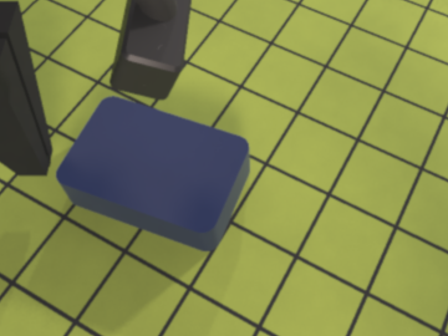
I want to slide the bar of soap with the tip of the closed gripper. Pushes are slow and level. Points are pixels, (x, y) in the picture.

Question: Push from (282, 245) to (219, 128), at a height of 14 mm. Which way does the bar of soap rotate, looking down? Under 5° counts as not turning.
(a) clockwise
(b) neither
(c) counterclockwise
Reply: c
